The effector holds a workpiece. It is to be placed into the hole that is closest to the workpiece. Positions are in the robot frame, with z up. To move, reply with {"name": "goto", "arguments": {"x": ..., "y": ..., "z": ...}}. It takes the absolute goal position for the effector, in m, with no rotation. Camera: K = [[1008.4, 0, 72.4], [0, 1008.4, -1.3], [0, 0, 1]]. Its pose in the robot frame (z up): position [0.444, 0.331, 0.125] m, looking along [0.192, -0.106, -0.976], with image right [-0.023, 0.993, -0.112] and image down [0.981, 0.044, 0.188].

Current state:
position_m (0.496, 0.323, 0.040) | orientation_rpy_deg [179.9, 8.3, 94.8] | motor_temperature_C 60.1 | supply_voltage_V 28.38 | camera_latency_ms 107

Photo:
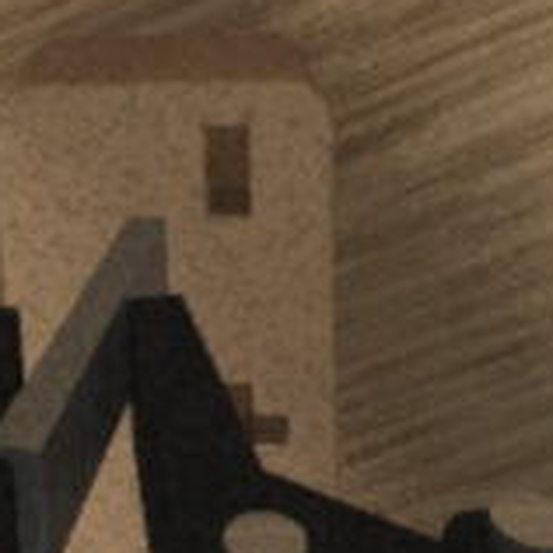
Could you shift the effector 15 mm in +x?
{"name": "goto", "arguments": {"x": 0.511, "y": 0.323, "z": 0.040}}
